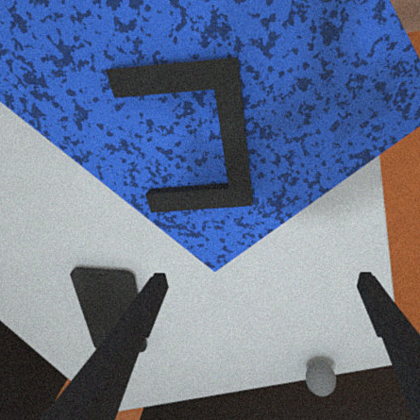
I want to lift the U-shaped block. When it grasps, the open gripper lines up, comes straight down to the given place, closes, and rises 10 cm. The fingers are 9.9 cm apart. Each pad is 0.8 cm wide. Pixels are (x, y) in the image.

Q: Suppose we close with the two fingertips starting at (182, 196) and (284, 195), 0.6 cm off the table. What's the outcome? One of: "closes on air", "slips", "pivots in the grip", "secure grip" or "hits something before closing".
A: hits something before closing
